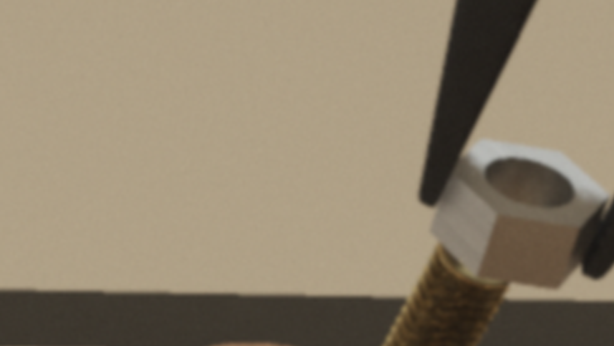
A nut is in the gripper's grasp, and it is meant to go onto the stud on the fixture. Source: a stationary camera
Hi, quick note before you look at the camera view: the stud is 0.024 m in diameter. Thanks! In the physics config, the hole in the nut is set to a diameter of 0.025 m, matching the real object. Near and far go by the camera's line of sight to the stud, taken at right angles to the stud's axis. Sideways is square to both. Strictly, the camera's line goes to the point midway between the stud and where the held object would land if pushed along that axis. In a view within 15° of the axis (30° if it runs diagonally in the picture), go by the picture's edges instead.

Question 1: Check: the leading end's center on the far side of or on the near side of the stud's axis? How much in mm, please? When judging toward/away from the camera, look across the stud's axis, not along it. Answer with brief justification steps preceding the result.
Leading end at [508, 245], stud at [477, 257]
Gap along the axis ≈ 8.8 mm
Pushed straight on, it lands at [494, 269]
Its miss has a component of 3.0 px to the near side
Scale that way ≈ 1.92 px/mm
Offset = 3.0 / 1.92 = 1.6 mm
Final answer: Near side, 1.6 mm
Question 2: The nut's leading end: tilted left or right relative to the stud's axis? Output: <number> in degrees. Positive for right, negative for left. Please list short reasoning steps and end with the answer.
Leading end at [508, 245]
20 mm back along its center line: [529, 183]
If it were straight, that would be at [539, 188]
The difference has a component of 11.4 px left
At about 3.77 px/mm, that's 11.4 / 3.77 = 3.0 mm
Its rear end leans asin(3.0 / 20) = 9° that way, so its leading end points right
Final answer: 9
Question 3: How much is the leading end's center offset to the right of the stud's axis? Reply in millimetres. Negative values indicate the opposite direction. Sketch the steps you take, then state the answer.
Leading end at [508, 245], stud at [477, 257]
Gap along the axis ≈ 8.8 mm
Pushed straight on, it lands at [494, 269]
Its miss has a component of 20.8 px right
Scale that way ≈ 3.65 px/mm
Offset = 20.8 / 3.65 = 5.7 mm
Final answer: 5.7
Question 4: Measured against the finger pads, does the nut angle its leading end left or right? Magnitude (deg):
Right, 9 degrees
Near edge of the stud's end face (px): [467, 275]
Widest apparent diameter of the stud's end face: 79 px
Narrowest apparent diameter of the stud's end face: 41 px
